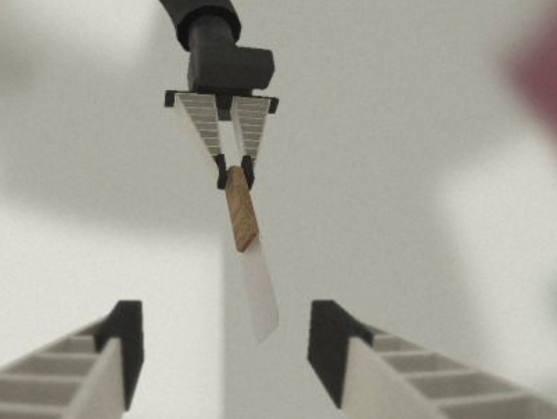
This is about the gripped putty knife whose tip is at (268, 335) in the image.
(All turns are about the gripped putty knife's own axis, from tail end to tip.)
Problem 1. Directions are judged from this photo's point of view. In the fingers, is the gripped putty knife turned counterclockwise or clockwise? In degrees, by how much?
17° clockwise
